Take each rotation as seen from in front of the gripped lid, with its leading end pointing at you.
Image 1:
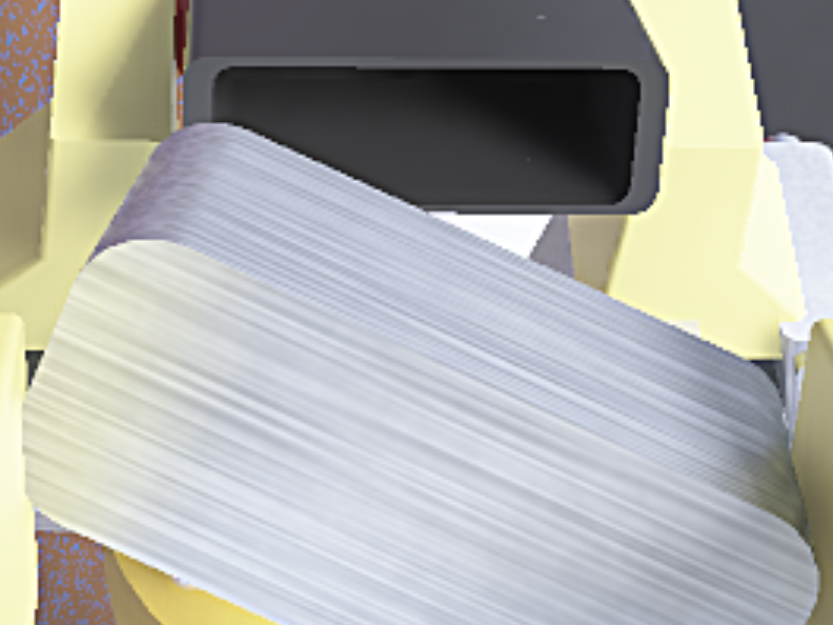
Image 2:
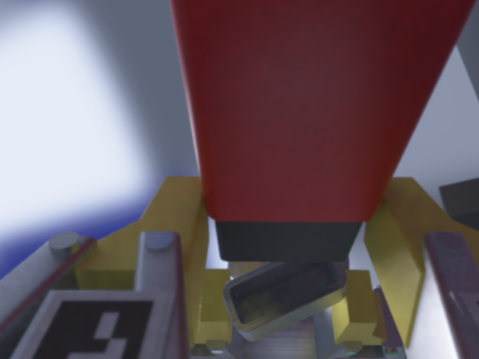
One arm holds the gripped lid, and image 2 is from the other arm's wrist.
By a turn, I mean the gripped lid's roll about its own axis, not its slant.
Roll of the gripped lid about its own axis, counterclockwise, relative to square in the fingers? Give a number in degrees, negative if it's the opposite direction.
23
